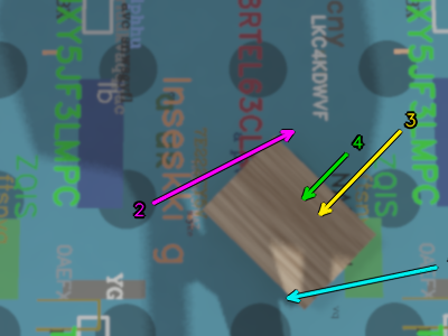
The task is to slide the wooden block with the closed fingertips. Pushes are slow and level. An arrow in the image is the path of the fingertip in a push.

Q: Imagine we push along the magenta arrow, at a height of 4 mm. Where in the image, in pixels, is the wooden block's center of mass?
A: (285, 221)

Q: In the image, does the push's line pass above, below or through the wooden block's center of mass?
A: Above it

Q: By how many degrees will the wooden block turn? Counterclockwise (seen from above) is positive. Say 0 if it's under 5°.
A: -16
